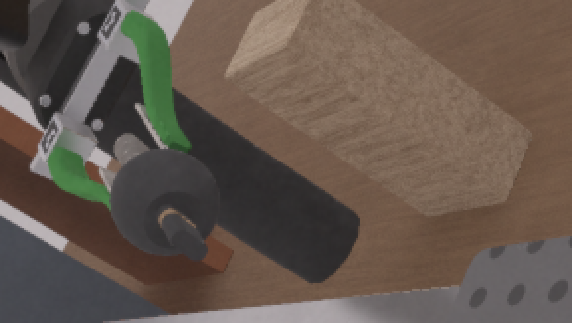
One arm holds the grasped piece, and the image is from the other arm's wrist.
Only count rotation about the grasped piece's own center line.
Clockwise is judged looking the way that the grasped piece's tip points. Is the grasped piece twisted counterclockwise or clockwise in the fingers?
counterclockwise
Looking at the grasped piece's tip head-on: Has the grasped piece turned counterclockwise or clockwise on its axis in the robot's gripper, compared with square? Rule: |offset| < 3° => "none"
clockwise
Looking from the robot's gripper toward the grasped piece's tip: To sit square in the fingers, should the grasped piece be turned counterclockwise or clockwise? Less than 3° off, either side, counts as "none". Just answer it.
clockwise
